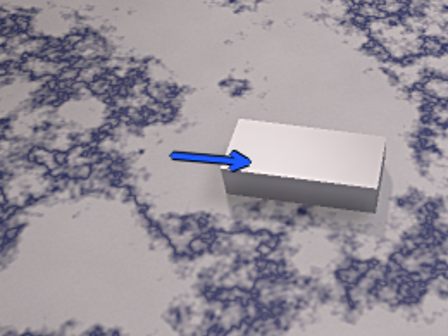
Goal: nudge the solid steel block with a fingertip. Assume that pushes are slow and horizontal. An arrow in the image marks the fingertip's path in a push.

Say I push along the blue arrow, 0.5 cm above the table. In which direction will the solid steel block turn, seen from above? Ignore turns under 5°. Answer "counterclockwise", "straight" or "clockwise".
straight
